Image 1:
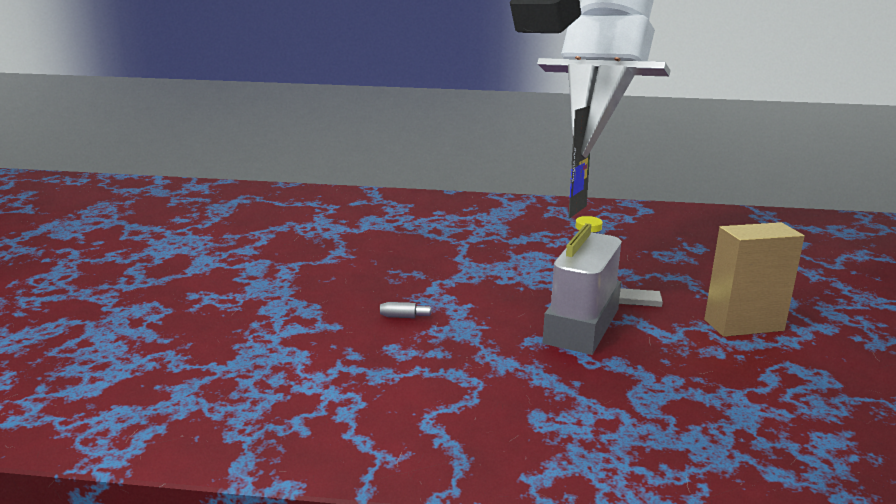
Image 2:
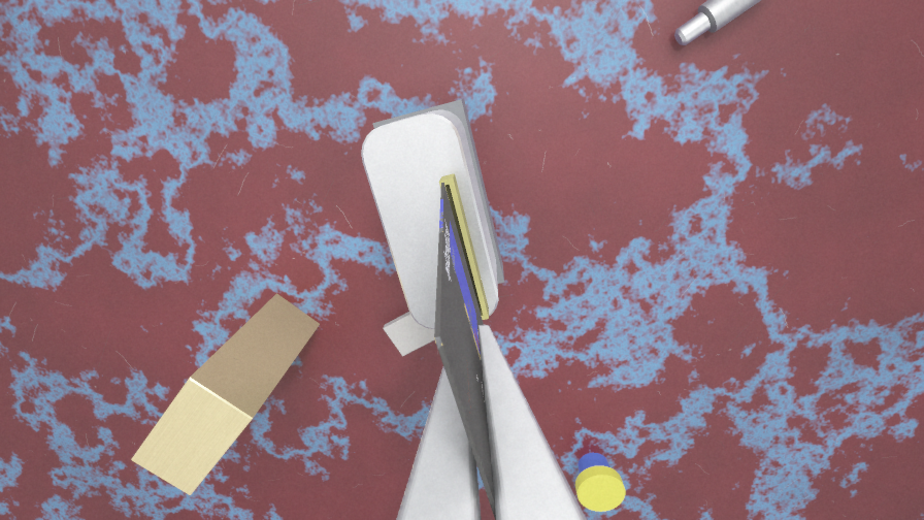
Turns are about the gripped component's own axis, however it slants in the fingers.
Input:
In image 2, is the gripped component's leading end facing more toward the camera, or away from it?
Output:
Away

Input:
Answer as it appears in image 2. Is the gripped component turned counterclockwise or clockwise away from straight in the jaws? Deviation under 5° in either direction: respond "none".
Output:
Counterclockwise

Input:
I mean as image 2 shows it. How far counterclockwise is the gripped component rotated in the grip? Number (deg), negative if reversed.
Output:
9.7

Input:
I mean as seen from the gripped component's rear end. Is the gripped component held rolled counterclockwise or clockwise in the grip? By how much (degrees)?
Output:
9.7° counterclockwise
